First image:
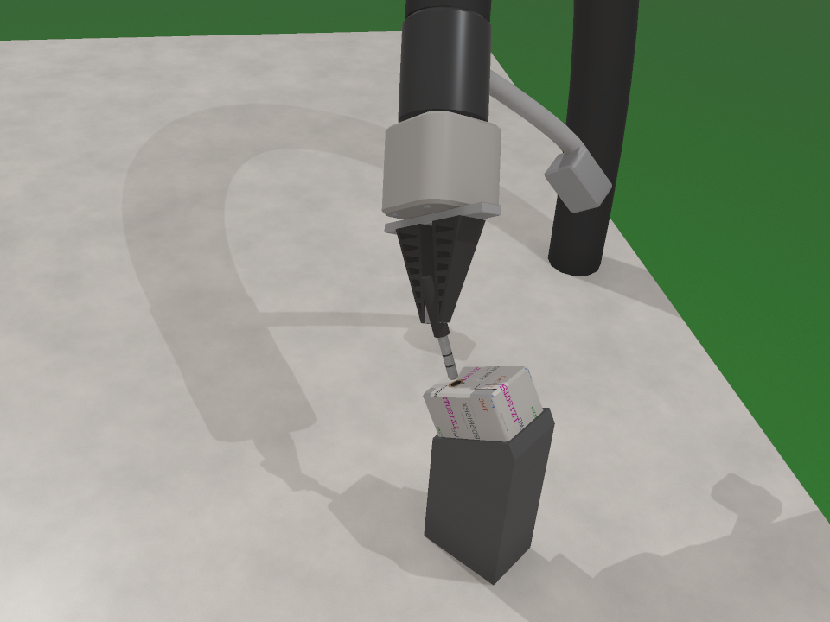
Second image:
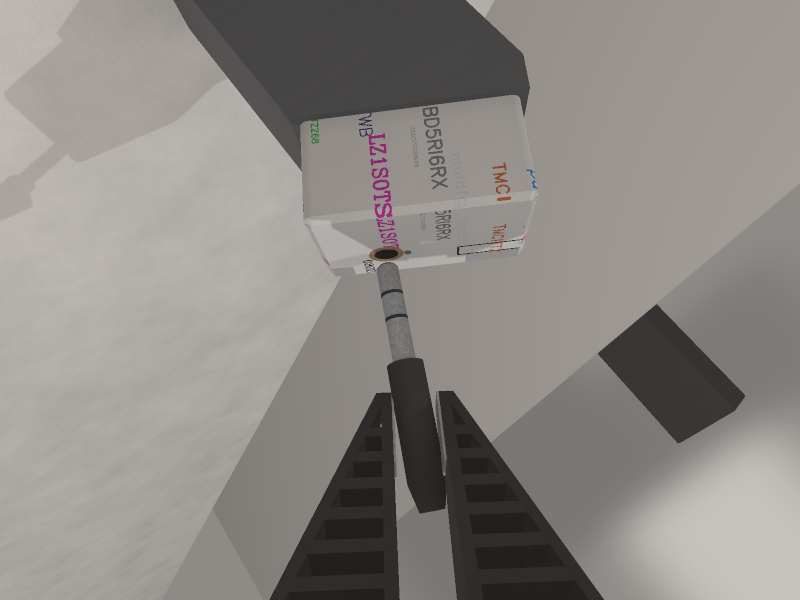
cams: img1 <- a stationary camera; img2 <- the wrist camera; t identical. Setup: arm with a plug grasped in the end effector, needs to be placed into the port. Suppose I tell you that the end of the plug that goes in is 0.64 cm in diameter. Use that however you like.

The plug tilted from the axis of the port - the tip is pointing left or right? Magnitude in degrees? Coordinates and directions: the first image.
Left, 5 deg
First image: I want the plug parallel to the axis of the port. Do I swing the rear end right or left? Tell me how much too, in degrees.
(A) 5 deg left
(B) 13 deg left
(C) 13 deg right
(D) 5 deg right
A
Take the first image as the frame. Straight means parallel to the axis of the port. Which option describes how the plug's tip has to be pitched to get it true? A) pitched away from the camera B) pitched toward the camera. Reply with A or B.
B
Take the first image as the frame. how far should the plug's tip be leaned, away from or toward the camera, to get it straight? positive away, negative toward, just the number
-2°
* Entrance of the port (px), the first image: (455, 383)
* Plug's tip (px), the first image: (453, 378)
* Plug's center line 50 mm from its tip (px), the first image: (433, 304)
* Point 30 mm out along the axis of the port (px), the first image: (439, 340)
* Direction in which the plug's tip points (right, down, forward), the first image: [0.25, 0.92, 0.30]
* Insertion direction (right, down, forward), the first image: [0.35, 0.90, 0.26]
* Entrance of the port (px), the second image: (386, 254)
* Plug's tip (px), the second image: (386, 265)
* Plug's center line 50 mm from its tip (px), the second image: (418, 438)
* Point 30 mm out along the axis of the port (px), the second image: (395, 353)
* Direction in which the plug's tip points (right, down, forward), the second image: [-0.17, -0.91, 0.38]
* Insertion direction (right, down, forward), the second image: [-0.09, -0.94, 0.33]
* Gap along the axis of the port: 0.0036 m
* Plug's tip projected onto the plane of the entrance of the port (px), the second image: (385, 254)
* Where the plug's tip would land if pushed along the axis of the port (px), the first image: (455, 383)
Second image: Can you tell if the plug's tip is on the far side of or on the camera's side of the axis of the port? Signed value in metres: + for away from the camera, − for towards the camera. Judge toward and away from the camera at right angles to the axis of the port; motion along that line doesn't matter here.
0.0000
